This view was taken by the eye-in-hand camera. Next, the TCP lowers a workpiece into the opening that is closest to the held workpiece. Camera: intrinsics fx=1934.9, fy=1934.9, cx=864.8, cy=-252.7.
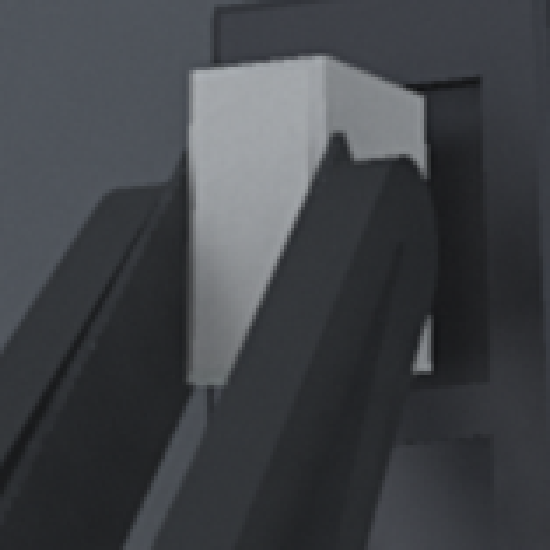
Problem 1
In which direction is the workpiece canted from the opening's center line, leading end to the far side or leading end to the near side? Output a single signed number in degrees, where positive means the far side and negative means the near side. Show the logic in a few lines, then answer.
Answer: Leading end at [370, 238]
20 mm back along its center line: [278, 220]
If it were straight, that would be at [277, 217]
The difference has a component of 1.9 px to the near side
At about 12.04 px/mm, that's 1.9 / 12.04 = 0.2 mm
Its back end leans asin(0.2 / 20) = 1° that way, so its leading end points to the far side
Answer: 1
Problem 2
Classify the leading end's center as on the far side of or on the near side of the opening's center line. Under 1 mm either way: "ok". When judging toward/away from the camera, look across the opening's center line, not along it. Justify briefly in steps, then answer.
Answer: Leading end at [370, 238], opening at [408, 233]
Gap along the axis ≈ 2.5 mm
Pushed straight in, it lands at [380, 240]
Its miss has a component of 24.8 px to the far side
Scale that way ≈ 10.68 px/mm
Offset = 24.8 / 10.68 = 2.3 mm
Answer: Far side
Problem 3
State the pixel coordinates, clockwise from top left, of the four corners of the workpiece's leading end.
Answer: [320, 122], [416, 110], [422, 359], [322, 370]
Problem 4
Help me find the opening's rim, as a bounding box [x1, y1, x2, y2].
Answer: [331, 75, 490, 399]
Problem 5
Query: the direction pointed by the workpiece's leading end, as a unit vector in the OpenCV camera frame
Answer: [0.12, 0.31, 0.94]
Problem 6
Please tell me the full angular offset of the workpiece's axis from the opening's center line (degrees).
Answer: 1
